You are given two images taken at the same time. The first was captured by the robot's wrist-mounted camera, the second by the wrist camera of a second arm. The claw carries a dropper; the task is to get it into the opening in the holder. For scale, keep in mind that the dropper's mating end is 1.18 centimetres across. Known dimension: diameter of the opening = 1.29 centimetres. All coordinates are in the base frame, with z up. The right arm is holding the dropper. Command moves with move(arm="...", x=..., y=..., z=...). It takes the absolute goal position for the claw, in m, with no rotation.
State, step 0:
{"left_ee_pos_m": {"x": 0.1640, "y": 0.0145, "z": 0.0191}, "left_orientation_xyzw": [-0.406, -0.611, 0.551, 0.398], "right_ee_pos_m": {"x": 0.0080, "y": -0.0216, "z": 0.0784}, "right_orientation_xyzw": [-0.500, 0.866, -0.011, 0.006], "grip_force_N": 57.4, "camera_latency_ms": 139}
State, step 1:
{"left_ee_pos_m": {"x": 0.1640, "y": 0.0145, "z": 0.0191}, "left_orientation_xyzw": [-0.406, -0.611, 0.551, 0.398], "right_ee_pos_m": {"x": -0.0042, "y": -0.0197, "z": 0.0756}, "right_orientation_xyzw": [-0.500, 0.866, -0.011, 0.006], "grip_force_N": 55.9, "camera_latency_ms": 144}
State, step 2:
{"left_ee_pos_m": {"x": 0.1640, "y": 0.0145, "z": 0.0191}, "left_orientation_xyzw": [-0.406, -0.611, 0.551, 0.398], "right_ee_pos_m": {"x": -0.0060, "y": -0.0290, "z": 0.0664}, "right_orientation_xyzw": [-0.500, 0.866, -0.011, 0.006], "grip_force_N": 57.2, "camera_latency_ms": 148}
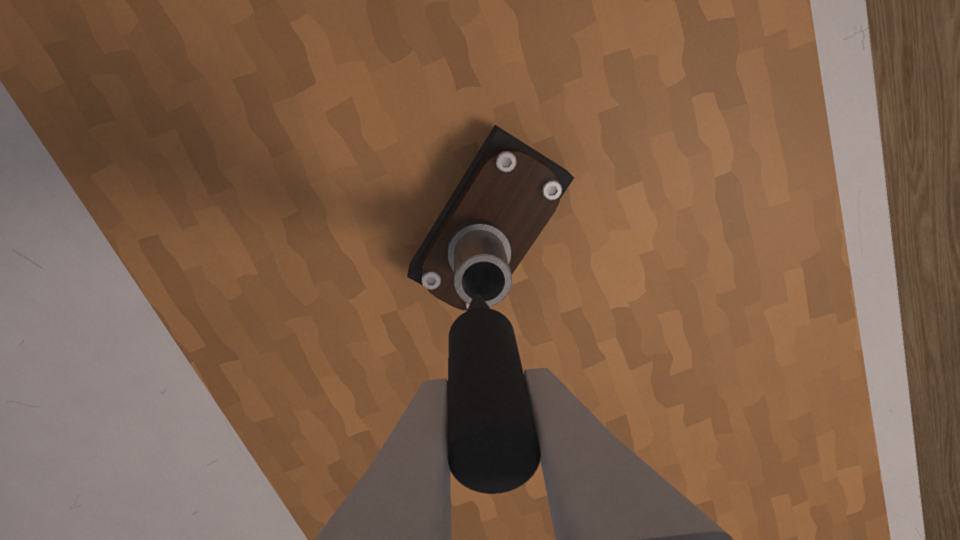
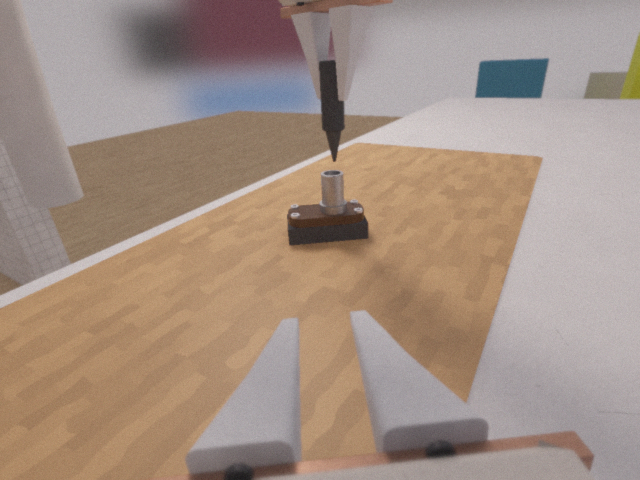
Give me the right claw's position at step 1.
{"x": -0.0042, "y": -0.0197, "z": 0.0756}

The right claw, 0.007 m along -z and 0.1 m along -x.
move(arm="right", x=-0.1060, y=-0.0290, z=0.0594)
